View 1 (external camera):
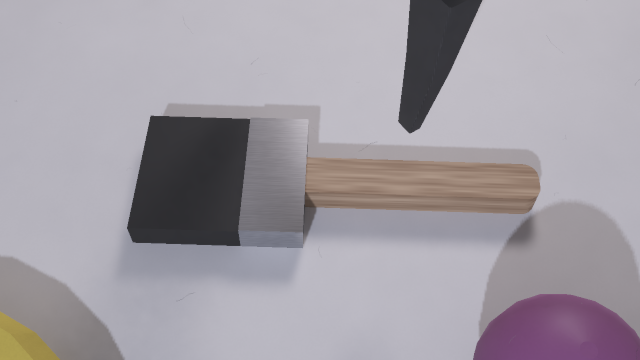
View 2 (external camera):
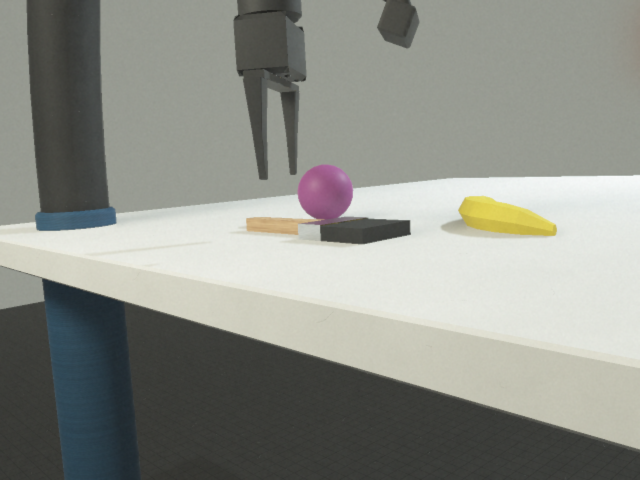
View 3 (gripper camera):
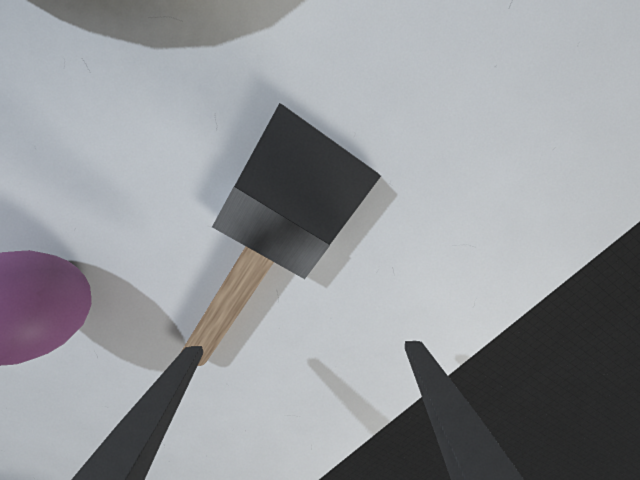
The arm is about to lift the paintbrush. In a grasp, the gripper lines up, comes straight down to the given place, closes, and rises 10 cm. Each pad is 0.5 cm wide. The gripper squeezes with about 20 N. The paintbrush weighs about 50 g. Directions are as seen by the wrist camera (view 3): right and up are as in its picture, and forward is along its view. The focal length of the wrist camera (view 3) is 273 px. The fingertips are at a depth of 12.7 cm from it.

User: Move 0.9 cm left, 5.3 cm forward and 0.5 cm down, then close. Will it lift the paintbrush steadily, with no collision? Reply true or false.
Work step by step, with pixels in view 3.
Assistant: Open fingertips: (224, 324) and (366, 321)
Their height above the table: 0.5 cm
Way in: a finger hits the paintbrush at (220, 329).
Answer: false
